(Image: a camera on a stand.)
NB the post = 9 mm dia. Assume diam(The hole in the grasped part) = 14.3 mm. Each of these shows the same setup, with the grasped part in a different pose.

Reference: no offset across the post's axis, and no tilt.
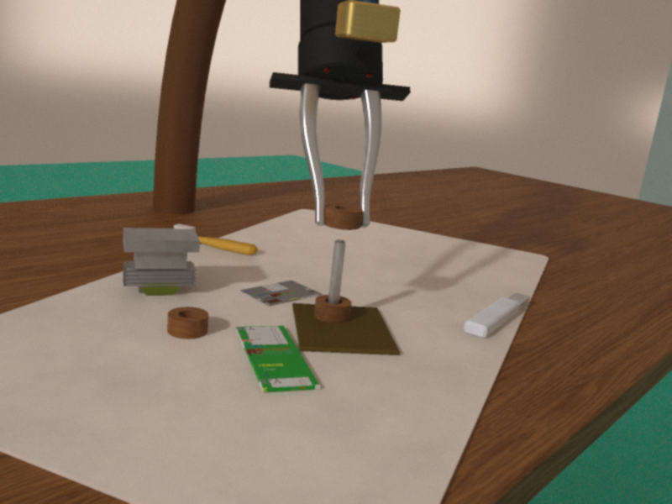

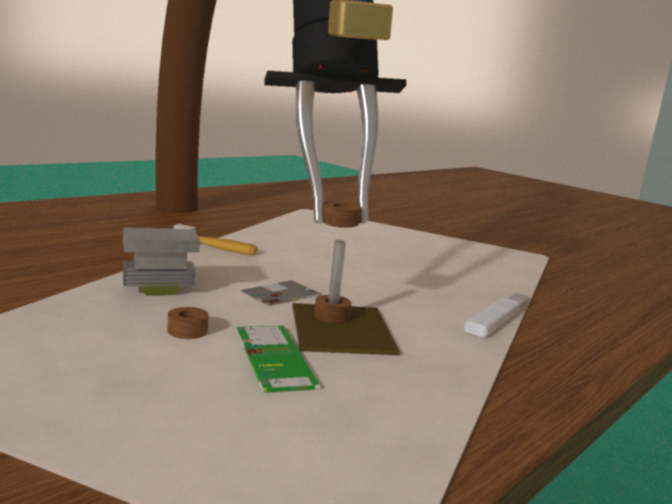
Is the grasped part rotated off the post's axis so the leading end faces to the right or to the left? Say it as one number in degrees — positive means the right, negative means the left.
+2
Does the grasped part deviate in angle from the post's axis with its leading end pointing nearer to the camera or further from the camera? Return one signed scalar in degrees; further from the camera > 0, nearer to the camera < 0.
+3
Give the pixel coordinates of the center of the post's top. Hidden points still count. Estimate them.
(340, 239)
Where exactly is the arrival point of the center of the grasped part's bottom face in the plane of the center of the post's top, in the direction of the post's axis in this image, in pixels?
(339, 238)
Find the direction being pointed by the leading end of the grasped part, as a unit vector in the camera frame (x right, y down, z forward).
[-0.08, 0.94, 0.34]
